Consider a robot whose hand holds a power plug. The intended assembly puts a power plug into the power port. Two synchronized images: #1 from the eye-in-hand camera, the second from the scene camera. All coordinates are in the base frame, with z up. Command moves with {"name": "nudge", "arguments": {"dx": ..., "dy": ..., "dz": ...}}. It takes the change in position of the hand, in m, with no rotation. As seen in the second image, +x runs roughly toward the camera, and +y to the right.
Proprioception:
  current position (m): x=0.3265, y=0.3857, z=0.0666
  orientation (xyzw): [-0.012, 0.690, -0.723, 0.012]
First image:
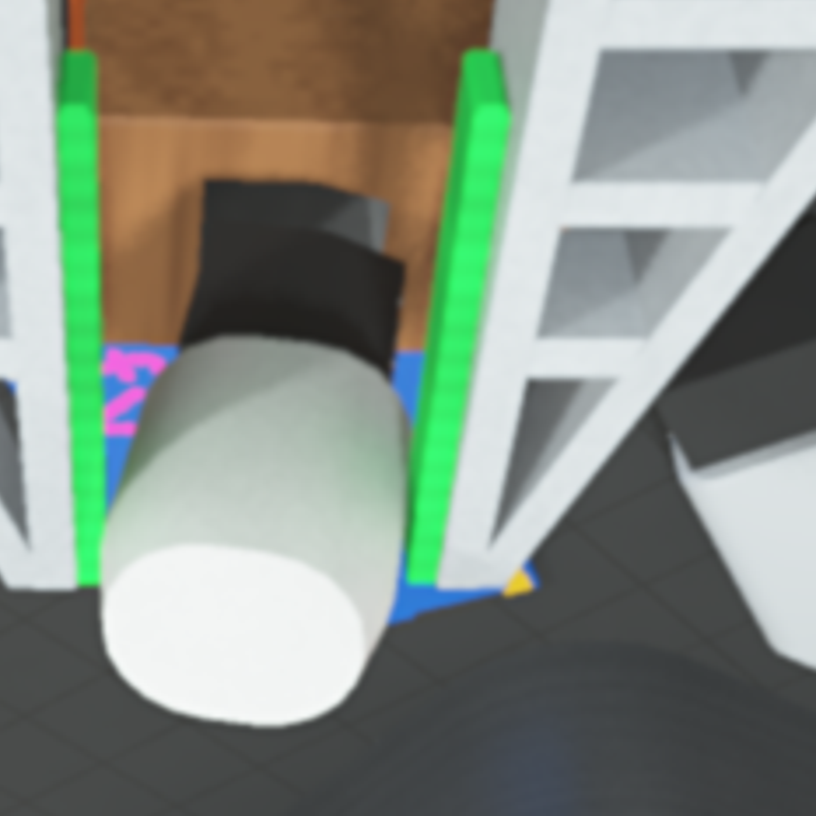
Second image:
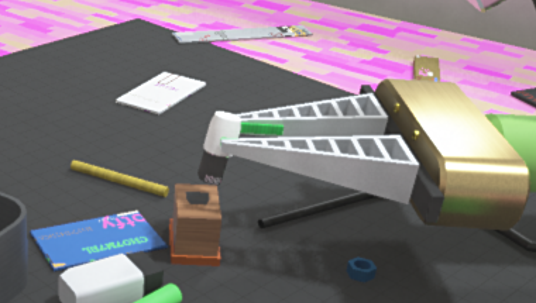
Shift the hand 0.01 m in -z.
{"name": "nudge", "arguments": {"dx": 0.0000, "dy": 0.0000, "dz": -0.0100}}
